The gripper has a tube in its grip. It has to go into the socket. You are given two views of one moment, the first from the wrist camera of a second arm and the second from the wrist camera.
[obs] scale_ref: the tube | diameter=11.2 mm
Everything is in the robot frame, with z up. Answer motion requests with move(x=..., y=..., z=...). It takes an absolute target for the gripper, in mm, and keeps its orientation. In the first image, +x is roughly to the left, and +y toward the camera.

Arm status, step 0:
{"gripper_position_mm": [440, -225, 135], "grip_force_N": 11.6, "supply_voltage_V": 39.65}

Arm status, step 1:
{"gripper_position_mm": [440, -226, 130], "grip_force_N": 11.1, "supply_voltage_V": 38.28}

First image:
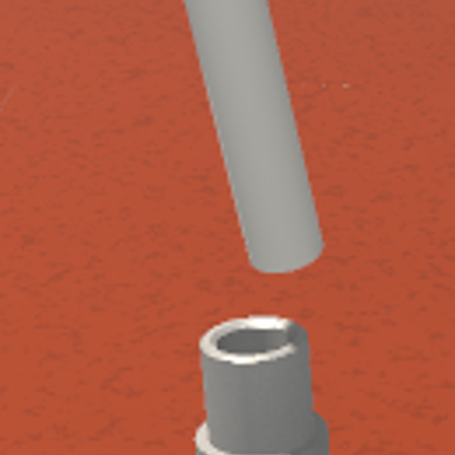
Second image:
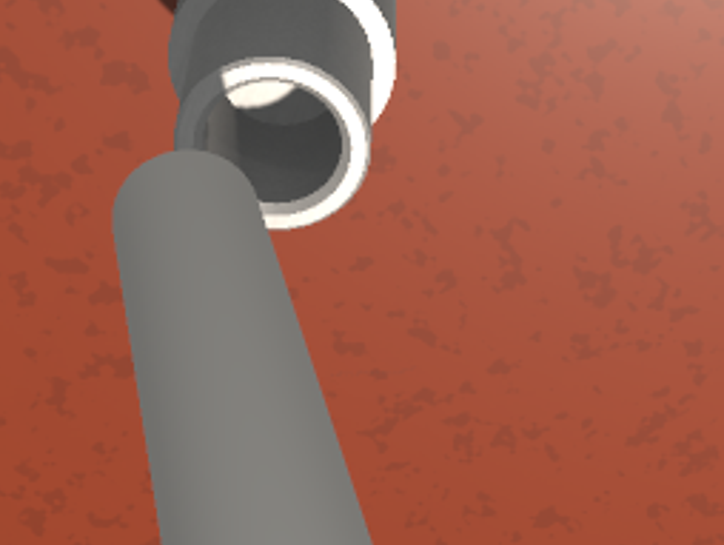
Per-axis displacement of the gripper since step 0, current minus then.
[0, -1, -5]
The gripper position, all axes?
[440, -226, 130]
